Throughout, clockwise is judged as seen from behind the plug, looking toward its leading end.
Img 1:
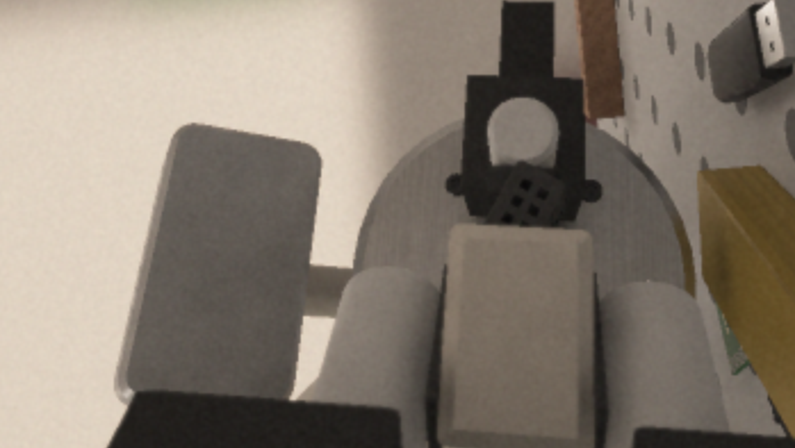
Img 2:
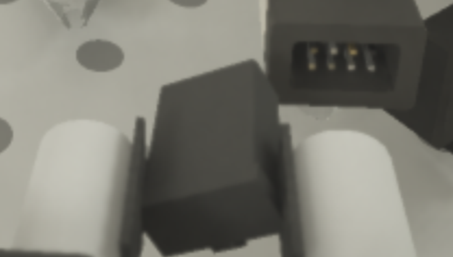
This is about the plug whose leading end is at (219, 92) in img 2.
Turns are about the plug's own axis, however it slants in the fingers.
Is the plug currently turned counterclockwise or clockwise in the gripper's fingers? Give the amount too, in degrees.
counterclockwise, 26.7°
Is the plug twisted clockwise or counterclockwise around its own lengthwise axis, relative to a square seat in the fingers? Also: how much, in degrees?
counterclockwise, 26.7°
